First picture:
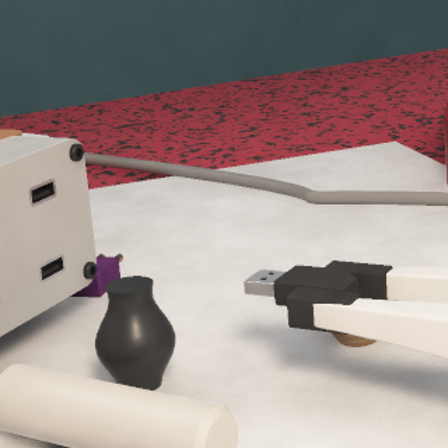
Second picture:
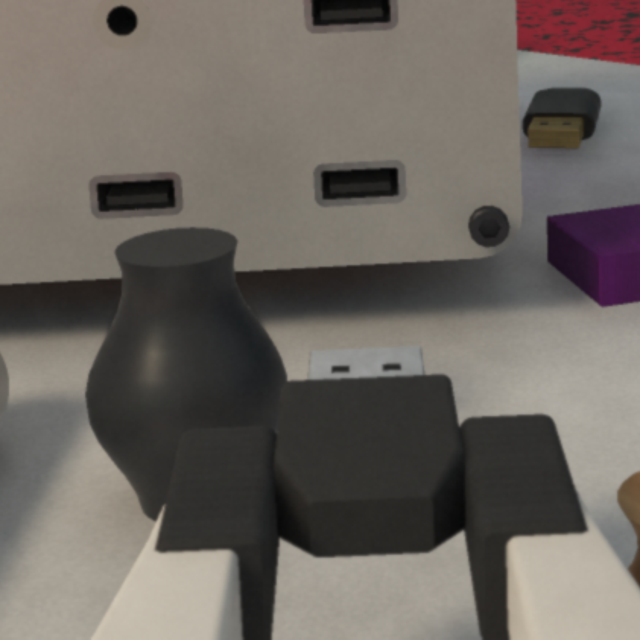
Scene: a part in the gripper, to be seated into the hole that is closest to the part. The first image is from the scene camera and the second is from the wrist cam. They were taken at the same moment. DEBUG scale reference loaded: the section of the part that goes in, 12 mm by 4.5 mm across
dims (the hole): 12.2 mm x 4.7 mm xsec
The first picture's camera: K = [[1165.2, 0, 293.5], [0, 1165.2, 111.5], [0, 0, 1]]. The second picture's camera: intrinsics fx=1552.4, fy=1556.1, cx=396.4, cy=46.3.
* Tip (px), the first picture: [252, 281]
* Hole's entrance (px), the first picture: [52, 268]
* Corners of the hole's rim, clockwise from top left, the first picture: [40, 267], [62, 256], [63, 268], [42, 280]
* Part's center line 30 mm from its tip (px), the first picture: [336, 289]
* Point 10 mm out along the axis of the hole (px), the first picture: [74, 270]
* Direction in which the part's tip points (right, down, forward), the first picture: [-0.89, -0.02, 0.45]
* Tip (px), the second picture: [366, 367]
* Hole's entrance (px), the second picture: [360, 183]
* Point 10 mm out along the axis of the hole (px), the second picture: [360, 201]
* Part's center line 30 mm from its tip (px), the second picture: [370, 499]
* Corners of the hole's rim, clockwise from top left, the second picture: [320, 171], [397, 166], [399, 195], [322, 199]
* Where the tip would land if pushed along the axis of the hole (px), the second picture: [358, 165]
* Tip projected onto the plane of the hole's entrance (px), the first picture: [51, 260]
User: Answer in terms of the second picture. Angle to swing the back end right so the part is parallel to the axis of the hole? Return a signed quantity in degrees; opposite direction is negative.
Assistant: 0
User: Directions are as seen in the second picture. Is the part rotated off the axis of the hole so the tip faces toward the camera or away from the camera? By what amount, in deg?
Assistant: 0 deg
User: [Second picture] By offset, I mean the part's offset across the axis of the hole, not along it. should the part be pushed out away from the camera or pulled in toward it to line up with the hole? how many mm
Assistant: pushed out away from the camera, 2.9 mm
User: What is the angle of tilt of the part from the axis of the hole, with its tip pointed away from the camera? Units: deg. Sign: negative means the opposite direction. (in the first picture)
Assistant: 0
